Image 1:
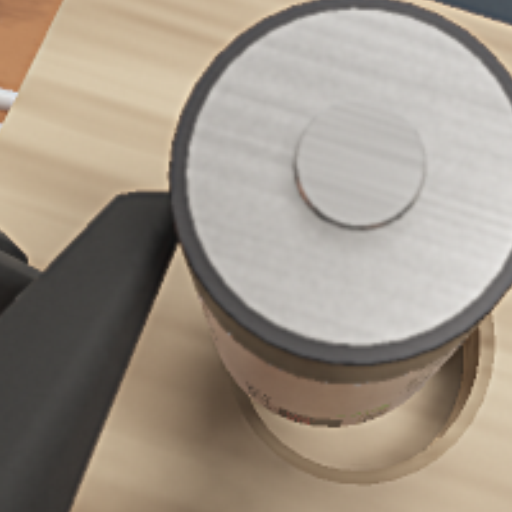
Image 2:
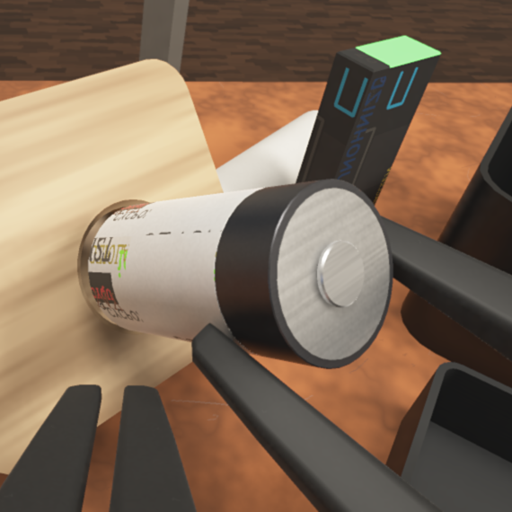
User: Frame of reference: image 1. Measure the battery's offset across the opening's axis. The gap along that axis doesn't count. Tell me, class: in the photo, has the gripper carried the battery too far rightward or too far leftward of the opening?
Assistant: It has carried it too far leftward.

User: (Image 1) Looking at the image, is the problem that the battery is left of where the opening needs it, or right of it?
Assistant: It's left of it.

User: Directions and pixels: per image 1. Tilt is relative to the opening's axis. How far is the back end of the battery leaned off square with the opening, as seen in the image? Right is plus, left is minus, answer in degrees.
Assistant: -1.7°

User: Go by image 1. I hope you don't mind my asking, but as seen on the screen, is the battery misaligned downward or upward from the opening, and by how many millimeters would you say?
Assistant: Upward, 3 mm

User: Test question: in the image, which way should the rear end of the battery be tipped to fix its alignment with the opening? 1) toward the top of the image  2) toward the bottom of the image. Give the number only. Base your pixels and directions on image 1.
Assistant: 1
